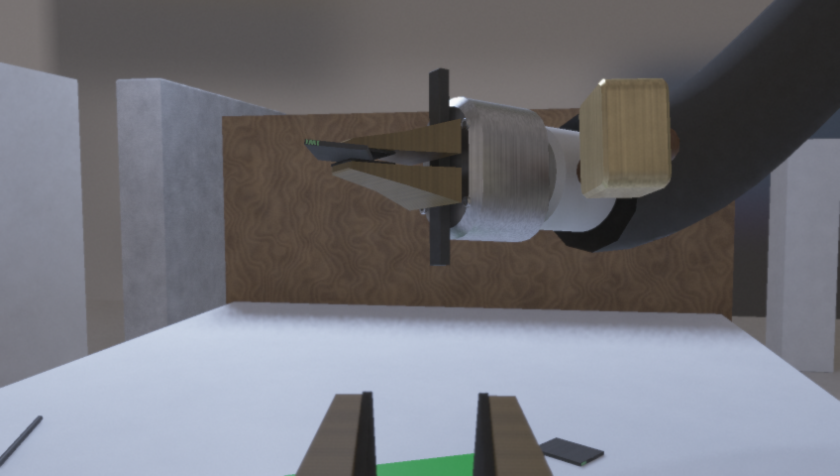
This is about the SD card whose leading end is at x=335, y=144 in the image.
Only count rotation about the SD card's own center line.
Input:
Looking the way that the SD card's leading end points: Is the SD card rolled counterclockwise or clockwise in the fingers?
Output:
counterclockwise
